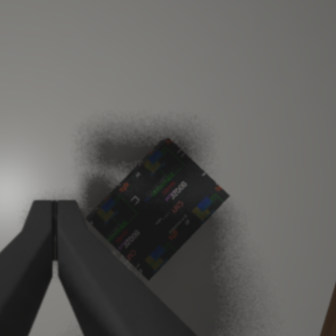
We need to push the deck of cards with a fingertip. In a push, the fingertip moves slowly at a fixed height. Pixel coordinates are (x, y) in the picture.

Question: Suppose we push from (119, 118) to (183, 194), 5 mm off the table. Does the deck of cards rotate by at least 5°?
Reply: Yes.
